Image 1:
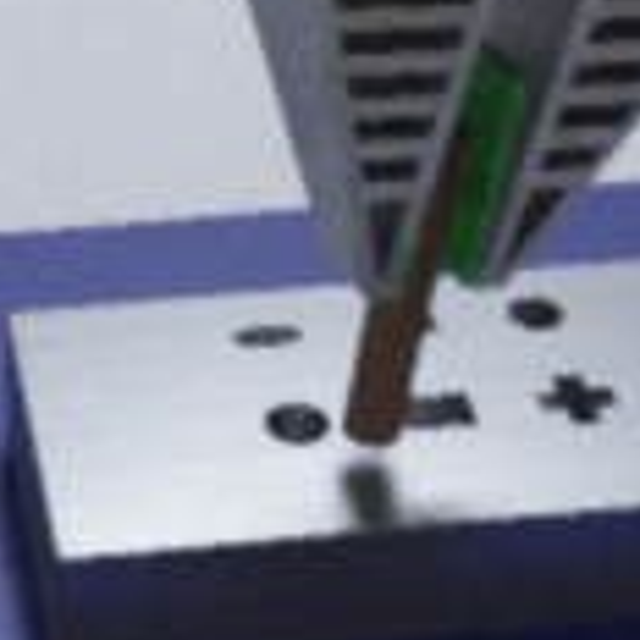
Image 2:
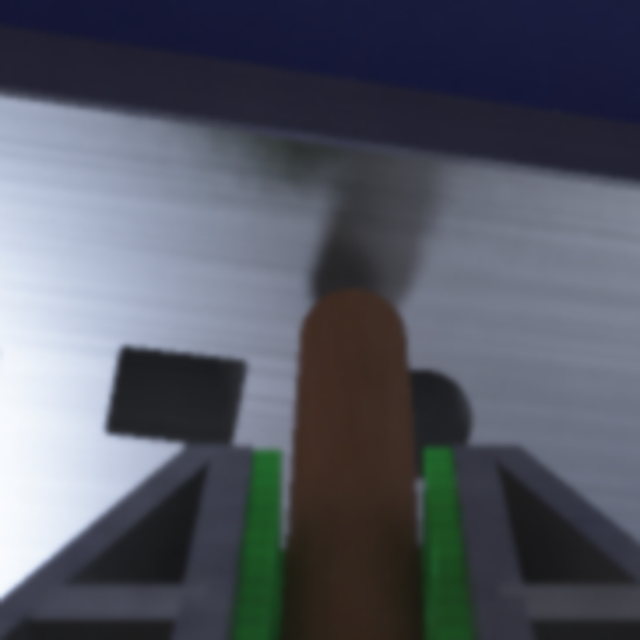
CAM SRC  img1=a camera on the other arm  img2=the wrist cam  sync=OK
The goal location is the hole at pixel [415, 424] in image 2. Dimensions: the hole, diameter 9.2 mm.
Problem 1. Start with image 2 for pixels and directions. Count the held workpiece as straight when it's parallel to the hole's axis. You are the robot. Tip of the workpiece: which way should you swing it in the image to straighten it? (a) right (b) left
b
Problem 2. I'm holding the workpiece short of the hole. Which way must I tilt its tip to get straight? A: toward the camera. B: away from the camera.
B
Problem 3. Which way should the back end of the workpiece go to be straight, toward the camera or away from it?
Toward the camera, by 3°.
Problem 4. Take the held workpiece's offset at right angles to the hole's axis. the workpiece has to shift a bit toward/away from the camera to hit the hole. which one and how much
away, 11 mm
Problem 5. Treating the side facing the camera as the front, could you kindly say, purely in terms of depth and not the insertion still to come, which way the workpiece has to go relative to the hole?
Toward the back
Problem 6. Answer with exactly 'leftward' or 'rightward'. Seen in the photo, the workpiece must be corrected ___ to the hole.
rightward
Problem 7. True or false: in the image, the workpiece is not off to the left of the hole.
False
